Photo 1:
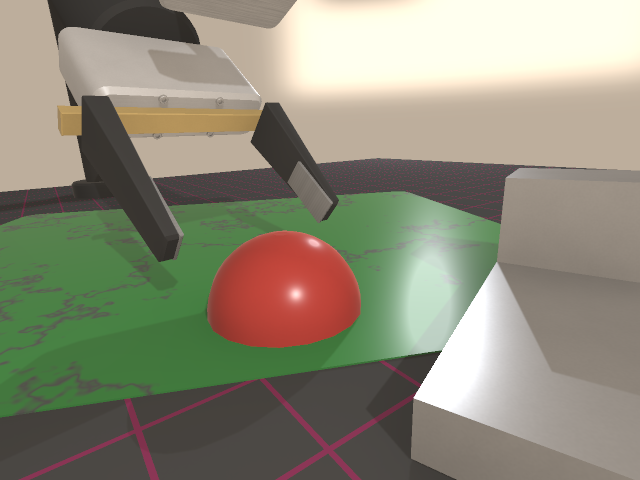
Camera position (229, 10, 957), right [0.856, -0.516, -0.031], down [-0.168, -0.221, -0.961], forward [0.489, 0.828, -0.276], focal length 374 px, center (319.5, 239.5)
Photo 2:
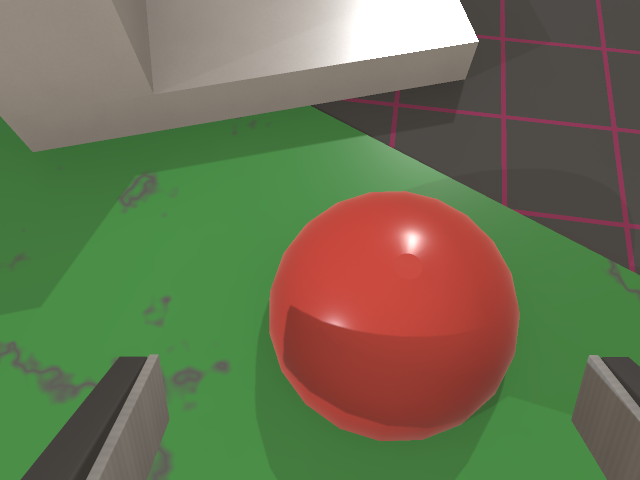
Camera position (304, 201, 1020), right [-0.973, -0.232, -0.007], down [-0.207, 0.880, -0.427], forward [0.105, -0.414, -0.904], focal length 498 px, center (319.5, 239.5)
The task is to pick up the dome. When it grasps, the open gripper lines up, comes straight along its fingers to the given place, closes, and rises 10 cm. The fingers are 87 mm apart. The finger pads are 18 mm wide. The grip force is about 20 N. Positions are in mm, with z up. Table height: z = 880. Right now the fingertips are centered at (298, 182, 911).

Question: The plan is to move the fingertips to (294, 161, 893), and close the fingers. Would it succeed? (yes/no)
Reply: yes

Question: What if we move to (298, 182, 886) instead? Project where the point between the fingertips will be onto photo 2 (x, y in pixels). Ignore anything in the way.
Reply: (362, 402)

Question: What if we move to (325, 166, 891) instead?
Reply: (276, 313)
